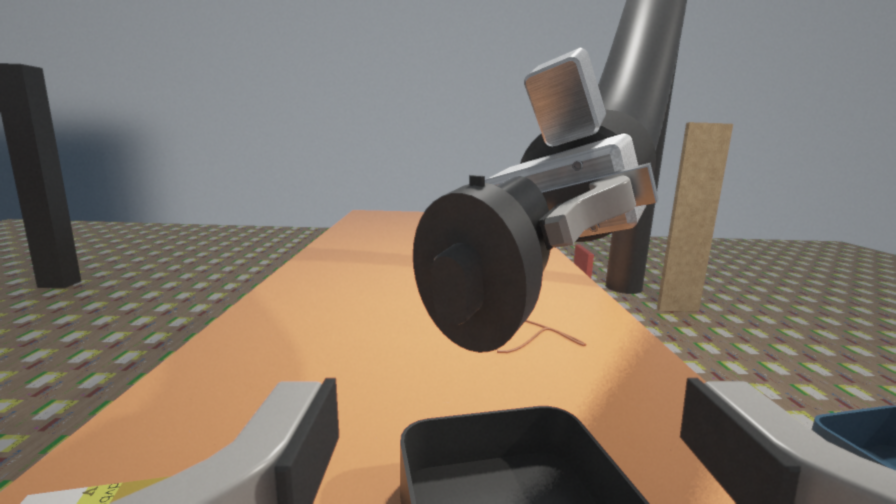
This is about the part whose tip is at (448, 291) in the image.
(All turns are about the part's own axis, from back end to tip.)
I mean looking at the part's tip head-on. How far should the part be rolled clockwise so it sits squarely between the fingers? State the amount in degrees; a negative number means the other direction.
-18
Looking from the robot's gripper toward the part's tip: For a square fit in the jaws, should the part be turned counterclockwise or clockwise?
clockwise
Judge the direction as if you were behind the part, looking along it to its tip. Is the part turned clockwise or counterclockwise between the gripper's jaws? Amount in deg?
18° counterclockwise
